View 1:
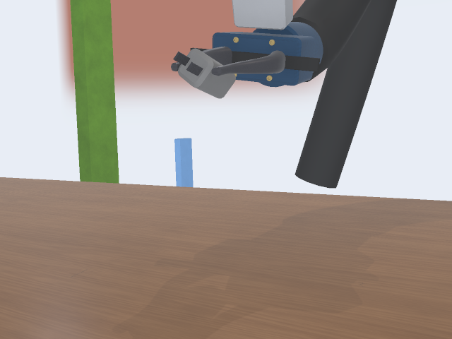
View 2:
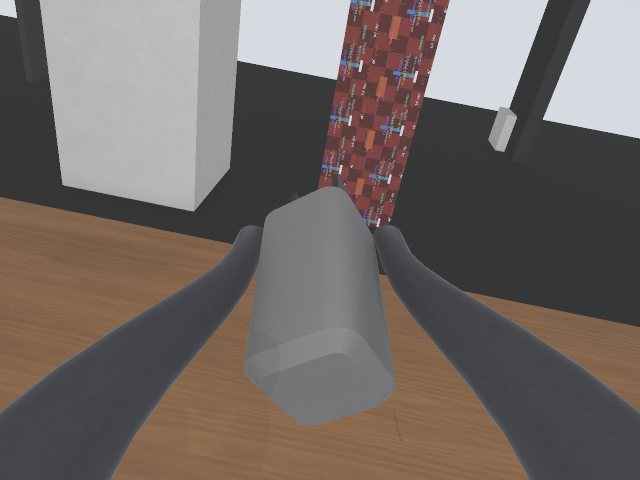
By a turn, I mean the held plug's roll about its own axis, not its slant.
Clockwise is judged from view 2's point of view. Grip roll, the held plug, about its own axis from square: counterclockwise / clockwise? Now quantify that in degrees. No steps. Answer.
Counterclockwise, 28°

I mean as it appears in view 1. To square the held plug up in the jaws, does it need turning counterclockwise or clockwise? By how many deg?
Counterclockwise, 28°

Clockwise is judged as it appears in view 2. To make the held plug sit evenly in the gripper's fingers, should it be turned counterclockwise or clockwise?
Clockwise
